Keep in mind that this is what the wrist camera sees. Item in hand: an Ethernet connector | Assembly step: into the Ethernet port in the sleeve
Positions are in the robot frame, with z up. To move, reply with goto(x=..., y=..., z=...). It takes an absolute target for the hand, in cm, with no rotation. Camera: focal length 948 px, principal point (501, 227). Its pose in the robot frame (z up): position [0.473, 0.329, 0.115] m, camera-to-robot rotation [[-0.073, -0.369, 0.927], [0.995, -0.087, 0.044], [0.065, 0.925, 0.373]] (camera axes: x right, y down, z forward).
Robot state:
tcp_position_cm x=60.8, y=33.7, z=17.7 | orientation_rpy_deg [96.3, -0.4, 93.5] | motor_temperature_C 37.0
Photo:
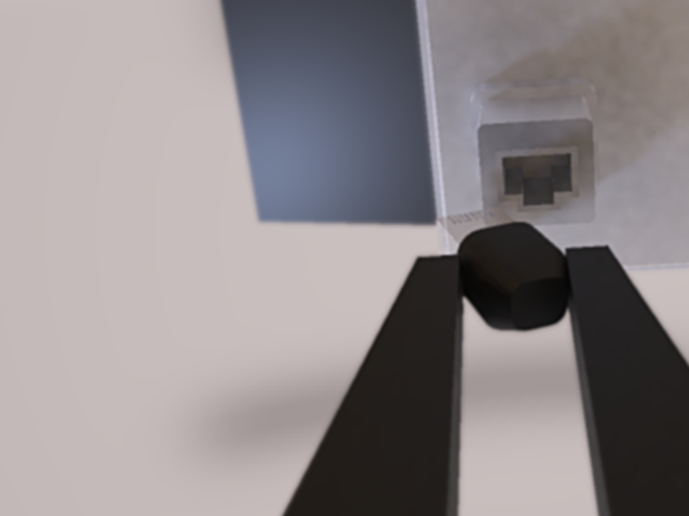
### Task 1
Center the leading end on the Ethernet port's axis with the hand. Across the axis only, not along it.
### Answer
goto(x=60.7, y=35.0, z=16.9)
